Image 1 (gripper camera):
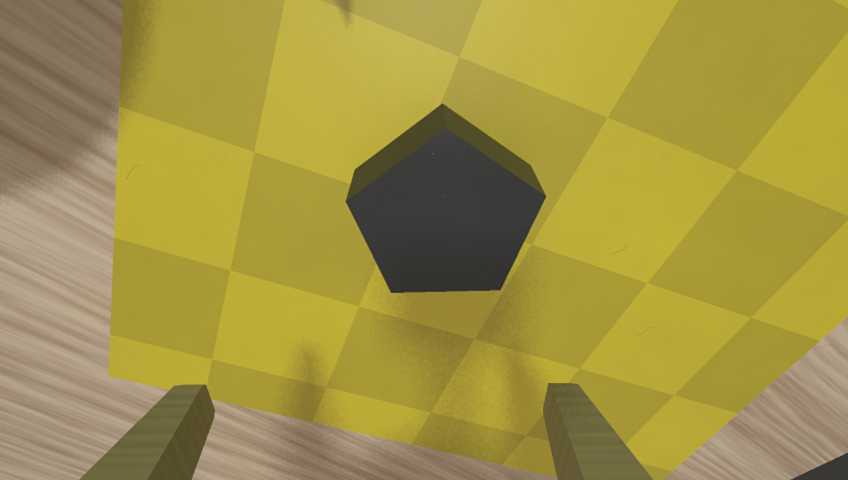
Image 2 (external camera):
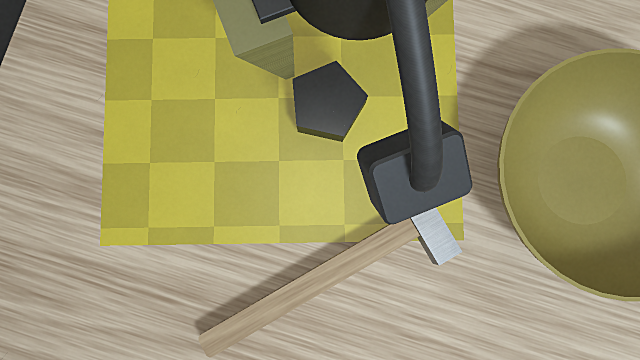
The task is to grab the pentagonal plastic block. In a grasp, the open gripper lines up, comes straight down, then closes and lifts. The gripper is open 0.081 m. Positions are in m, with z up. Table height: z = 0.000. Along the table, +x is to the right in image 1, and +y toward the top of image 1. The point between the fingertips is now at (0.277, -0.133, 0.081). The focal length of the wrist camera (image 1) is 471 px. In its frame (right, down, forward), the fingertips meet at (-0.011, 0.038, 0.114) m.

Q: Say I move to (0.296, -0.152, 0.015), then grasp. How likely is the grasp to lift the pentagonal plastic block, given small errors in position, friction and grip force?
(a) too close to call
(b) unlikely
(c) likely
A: a
